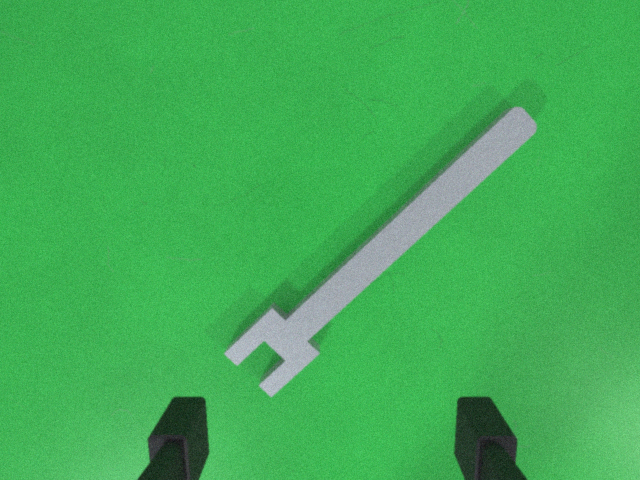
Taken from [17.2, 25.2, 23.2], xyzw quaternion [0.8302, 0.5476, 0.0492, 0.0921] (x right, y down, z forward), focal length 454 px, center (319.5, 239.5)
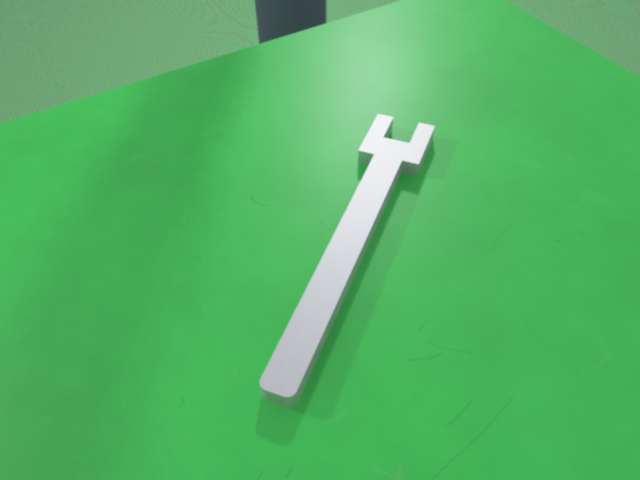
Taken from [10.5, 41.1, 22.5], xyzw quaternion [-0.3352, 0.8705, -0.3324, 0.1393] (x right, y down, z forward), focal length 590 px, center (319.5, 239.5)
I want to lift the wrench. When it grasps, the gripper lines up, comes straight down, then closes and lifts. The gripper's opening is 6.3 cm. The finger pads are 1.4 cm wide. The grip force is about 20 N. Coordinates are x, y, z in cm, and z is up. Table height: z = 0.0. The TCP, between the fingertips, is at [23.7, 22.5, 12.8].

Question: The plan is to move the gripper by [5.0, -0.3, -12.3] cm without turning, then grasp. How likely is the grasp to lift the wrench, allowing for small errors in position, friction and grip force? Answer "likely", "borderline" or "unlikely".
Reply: unlikely

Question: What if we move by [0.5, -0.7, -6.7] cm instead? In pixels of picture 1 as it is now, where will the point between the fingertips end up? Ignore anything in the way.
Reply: [318, 340]
